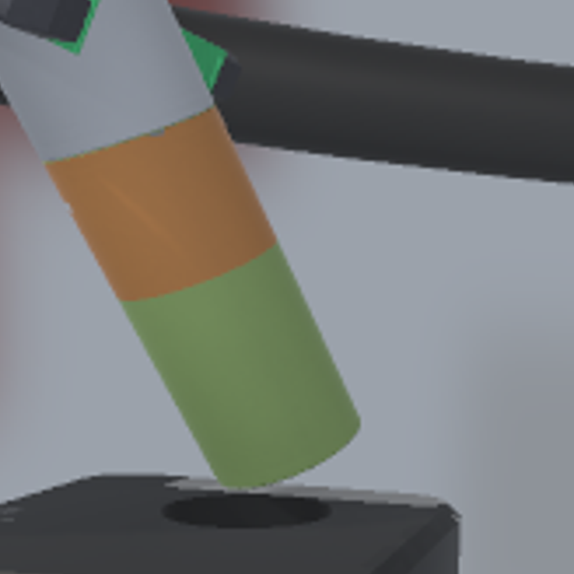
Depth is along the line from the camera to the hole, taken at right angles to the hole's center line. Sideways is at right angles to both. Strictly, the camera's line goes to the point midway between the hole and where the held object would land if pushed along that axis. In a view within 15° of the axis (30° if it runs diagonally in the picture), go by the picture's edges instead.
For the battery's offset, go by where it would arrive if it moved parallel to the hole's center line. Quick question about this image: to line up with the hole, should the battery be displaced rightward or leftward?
It should be displaced leftward.
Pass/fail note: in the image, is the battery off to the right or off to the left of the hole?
Off to the right
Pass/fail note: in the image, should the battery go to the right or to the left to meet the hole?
To the left
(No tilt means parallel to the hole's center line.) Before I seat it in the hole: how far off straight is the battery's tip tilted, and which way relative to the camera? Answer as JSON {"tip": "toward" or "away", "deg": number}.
{"tip": "away", "deg": 13}
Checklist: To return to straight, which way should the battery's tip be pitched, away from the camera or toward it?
The tip should be pitched 13° toward the camera.
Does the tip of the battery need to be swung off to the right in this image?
No.
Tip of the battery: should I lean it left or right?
Left.
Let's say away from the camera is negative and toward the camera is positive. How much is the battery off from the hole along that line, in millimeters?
-4.8 mm
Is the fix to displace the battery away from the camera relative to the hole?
No
